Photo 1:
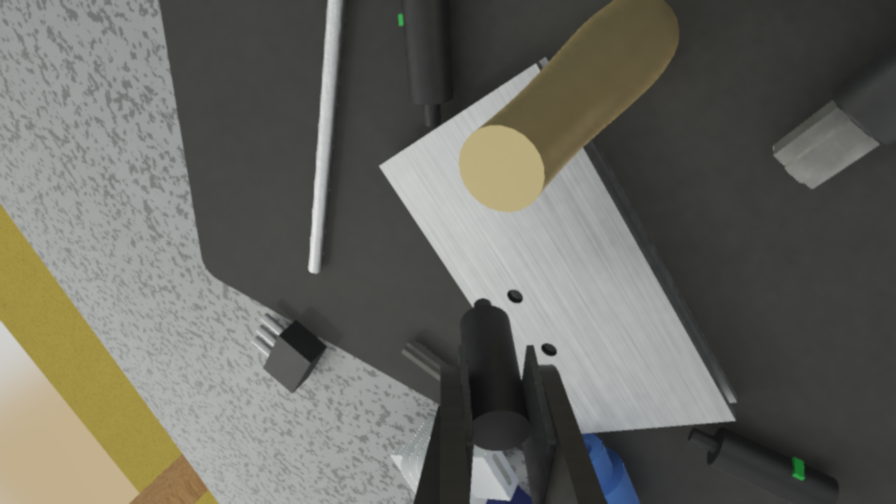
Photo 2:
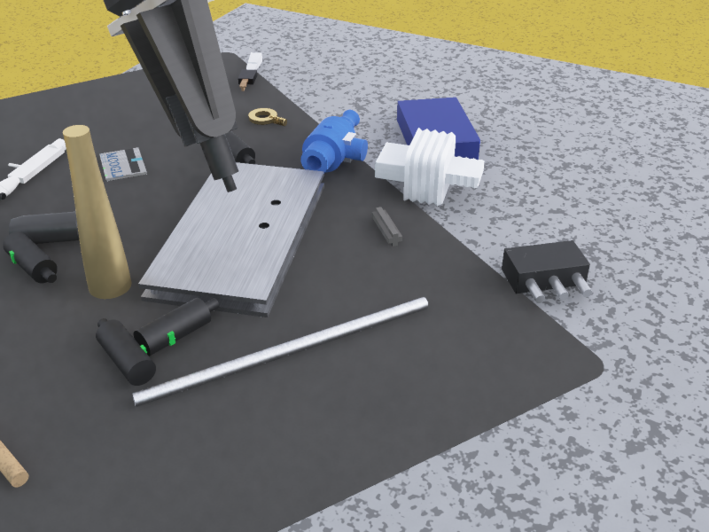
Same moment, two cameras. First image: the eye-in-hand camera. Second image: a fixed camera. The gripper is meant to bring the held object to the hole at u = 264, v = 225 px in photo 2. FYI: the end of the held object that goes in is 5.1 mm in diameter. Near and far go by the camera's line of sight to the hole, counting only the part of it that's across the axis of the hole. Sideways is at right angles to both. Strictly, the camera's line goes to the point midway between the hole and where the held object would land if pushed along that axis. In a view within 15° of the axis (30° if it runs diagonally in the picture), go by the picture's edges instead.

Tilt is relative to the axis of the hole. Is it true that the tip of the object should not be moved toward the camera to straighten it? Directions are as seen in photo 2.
Yes

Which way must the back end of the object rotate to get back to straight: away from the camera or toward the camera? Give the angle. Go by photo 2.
Toward the camera, 25°

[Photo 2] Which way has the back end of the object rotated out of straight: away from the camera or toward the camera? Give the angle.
Away from the camera, 25°

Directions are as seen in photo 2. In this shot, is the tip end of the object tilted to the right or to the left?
It's tilted to the right.

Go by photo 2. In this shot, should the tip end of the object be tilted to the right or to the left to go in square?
It should be tilted to the left.

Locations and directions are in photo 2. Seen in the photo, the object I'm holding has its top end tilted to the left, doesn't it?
Yes

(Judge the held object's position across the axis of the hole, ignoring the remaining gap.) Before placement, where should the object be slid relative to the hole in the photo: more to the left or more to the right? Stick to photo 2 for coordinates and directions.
It should be slid more to the right.

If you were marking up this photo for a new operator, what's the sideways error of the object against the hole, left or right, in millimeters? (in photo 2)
Left, 15 mm

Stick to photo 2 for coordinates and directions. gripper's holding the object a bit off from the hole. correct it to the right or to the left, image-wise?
to the right

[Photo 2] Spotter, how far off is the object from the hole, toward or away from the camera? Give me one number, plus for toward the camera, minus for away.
+9 mm

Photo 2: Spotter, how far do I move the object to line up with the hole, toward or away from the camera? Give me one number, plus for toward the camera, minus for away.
-9 mm
